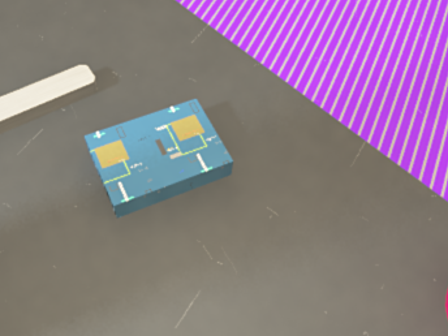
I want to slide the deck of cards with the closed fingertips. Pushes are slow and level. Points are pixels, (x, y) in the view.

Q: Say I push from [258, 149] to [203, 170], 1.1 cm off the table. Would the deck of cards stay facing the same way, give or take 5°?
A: No.
